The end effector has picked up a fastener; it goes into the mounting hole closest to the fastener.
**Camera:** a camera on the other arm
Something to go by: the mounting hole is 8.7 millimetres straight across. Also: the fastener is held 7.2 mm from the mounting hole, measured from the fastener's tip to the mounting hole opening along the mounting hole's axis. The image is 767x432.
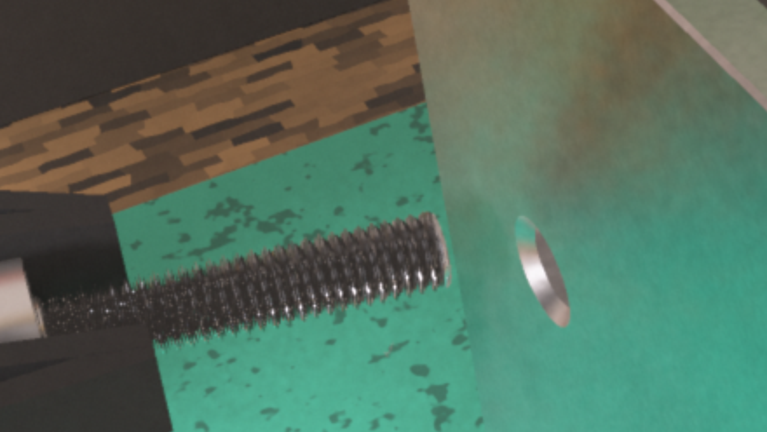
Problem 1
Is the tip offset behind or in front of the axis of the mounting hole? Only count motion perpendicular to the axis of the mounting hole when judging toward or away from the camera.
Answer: behind
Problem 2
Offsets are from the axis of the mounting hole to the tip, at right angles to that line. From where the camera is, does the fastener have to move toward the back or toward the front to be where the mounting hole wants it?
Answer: front
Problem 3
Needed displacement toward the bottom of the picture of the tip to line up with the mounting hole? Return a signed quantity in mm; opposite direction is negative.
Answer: 5.7
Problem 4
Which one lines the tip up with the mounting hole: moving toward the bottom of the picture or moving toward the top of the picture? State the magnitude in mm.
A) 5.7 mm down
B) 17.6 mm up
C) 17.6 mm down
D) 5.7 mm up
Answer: A
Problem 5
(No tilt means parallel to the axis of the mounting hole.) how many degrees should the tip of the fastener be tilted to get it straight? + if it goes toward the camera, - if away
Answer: -2°
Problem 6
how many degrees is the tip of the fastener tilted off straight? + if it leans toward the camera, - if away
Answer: +2°
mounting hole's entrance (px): (542, 271)
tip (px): (439, 249)
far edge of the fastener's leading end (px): (432, 252)
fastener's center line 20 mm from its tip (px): (232, 296)
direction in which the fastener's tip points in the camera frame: [0.90, -0.24, 0.35]
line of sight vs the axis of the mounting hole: 74°
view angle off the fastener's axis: 79°
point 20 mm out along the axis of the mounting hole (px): (348, 349)
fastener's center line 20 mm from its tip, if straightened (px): (243, 325)
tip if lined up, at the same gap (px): (474, 298)
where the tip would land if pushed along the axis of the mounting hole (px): (506, 223)
